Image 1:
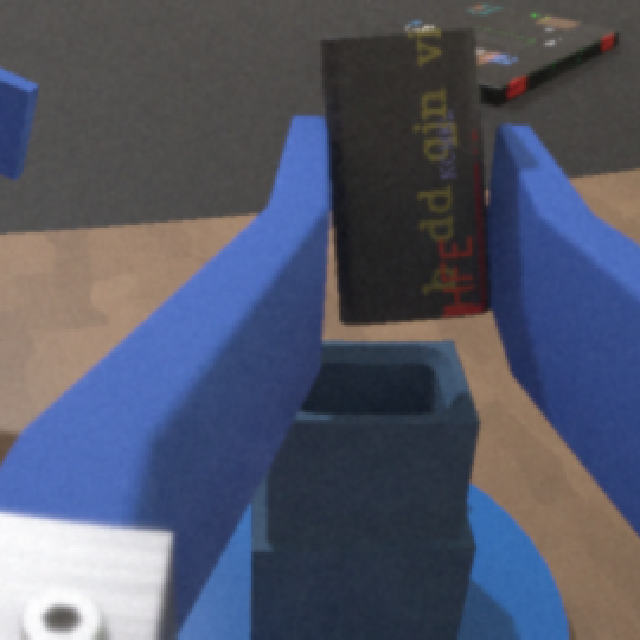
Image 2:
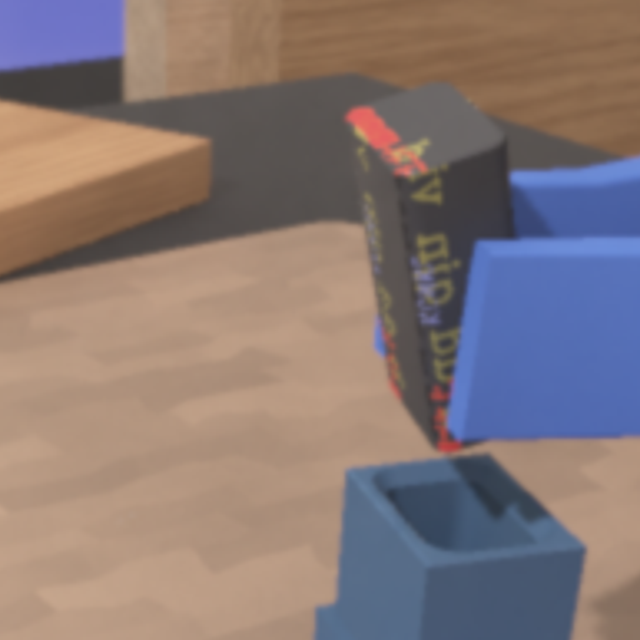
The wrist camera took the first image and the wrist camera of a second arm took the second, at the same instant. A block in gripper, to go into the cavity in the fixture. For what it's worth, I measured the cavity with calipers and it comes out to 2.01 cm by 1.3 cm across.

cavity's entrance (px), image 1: [369, 378]
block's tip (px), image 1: [413, 309]
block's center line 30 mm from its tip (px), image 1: [398, 79]
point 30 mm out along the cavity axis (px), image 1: [387, 175]
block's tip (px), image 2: [458, 402]
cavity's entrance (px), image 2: [460, 503]
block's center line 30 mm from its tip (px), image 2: [429, 175]
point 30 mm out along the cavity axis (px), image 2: [489, 264]
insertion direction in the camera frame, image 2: [0.02, 0.85, 0.53]
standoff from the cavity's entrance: 11 mm
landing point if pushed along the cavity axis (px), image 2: [449, 486]
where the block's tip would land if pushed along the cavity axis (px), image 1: [405, 380]
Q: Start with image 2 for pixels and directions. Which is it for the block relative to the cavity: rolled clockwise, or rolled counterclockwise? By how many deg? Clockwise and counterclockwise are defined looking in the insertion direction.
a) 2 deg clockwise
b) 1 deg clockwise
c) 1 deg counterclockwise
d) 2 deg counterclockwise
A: a
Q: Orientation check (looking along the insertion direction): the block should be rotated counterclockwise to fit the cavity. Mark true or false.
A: True
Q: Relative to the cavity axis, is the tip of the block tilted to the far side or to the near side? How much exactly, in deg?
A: far side, 13 deg
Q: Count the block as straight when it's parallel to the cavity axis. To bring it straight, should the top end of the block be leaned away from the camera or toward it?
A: Lean it 13 degrees away from the camera.
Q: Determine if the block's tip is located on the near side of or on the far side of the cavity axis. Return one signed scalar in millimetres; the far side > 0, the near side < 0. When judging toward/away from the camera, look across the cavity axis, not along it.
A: 5
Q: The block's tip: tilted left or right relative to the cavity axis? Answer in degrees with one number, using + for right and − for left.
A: 11
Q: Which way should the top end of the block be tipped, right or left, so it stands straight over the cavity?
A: It should be tipped right.
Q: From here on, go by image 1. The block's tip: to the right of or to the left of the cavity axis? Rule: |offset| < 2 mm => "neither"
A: right
